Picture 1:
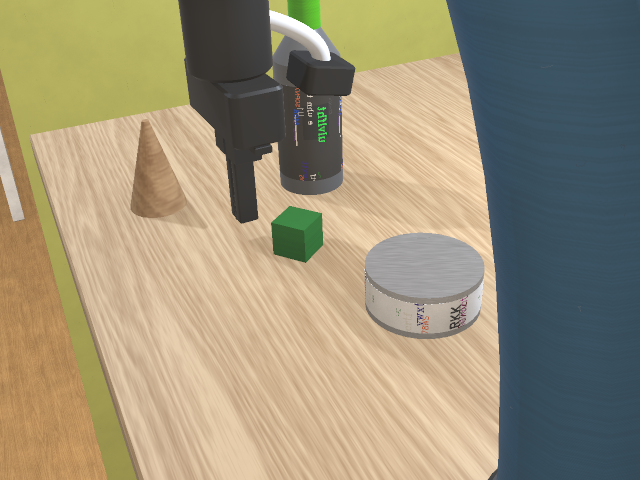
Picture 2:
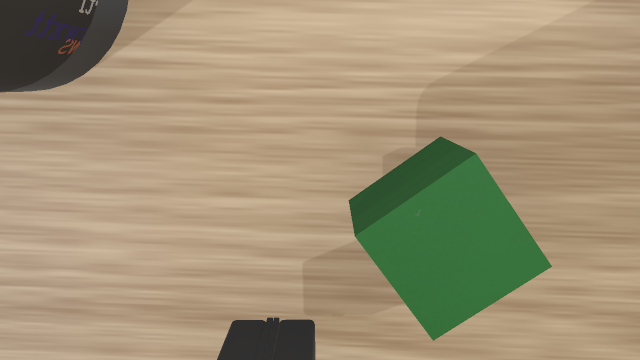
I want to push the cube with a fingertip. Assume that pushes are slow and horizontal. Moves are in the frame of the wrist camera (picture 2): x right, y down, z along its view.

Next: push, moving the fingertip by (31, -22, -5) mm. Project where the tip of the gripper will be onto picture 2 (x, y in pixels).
(399, 261)

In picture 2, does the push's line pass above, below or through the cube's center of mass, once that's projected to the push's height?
Through it

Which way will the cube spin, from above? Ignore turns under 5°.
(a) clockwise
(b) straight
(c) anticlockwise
b
